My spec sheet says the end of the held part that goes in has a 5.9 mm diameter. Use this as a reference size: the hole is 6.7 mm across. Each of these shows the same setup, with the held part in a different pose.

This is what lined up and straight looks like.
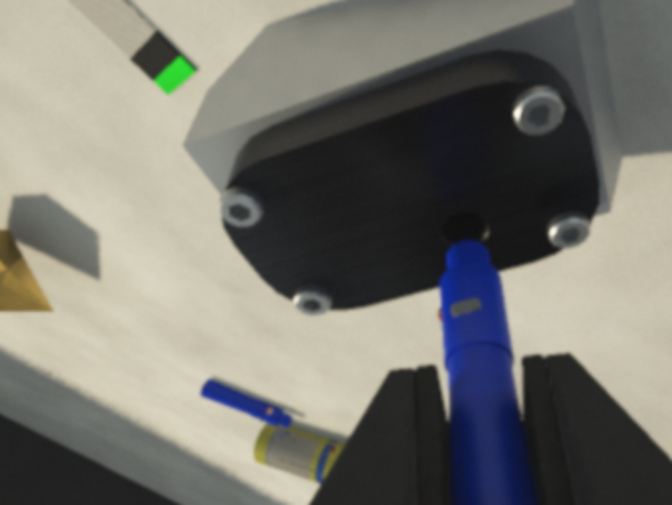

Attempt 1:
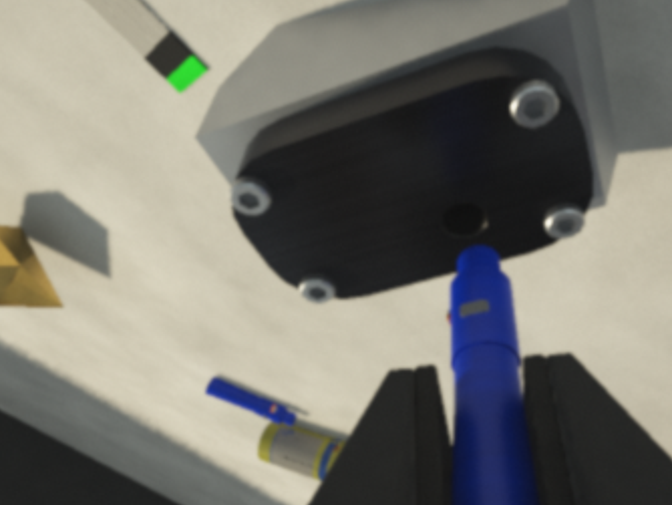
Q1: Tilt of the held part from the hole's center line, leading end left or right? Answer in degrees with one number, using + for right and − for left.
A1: 1.7

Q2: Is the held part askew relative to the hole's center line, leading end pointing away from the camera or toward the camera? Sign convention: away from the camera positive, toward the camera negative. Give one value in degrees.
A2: 2.3

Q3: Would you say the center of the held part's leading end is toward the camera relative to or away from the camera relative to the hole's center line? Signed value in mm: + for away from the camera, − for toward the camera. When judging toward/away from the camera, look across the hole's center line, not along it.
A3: 0.0
